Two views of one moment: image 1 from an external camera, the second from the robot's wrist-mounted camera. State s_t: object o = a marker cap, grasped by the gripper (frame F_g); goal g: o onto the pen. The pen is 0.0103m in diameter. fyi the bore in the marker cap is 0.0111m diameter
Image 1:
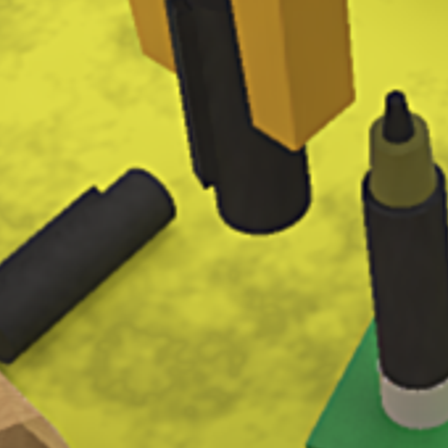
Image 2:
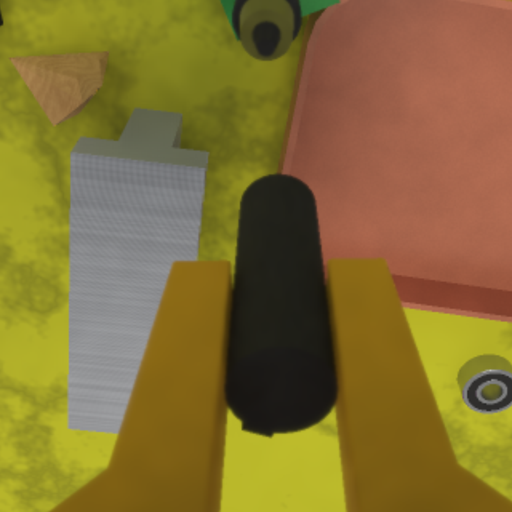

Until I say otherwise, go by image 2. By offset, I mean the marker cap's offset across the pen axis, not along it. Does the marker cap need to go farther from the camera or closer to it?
Closer to the camera, by 28.7 mm.
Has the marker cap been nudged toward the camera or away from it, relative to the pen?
Away from it
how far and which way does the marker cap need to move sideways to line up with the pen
2.0 mm left
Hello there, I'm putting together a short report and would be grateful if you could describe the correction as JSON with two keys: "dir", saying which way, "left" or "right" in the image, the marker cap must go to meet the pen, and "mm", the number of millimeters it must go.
{"dir": "left", "mm": 2.0}
